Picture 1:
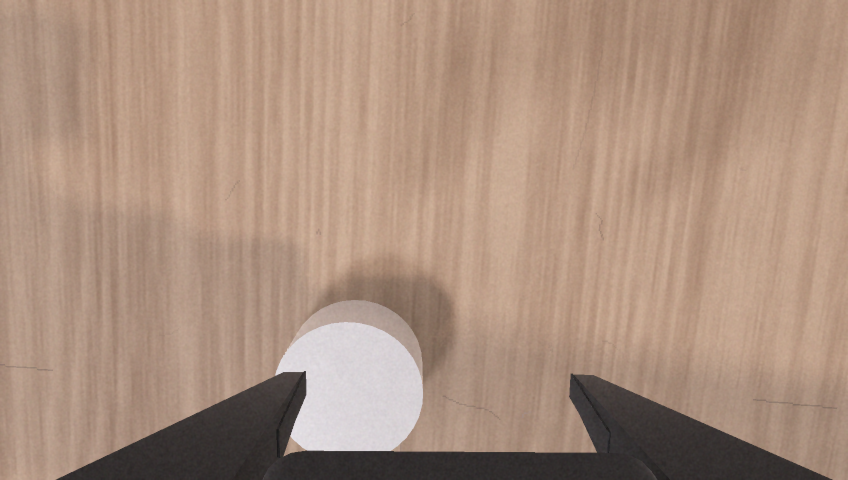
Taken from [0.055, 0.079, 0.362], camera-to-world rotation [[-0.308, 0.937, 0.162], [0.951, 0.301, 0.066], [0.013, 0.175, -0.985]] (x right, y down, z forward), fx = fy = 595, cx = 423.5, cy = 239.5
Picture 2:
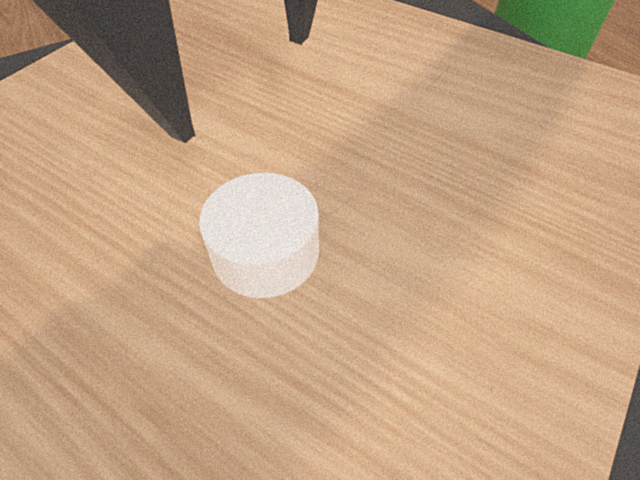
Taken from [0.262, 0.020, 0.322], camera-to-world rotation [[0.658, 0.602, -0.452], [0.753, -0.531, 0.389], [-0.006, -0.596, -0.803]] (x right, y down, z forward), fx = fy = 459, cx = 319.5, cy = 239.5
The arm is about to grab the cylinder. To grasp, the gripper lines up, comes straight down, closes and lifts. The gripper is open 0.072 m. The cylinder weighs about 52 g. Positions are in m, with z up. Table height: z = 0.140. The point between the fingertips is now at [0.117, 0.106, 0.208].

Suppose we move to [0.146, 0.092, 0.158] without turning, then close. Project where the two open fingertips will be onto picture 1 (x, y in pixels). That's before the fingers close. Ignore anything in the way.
[272, 387] and [471, 388]

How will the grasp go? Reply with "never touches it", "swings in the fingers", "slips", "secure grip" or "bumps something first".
secure grip

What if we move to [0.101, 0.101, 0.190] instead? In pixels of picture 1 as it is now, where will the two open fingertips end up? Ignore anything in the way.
[318, 306] and [558, 309]

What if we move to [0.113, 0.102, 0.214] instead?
[291, 374] and [565, 377]

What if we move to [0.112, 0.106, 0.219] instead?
[304, 383] and [585, 385]
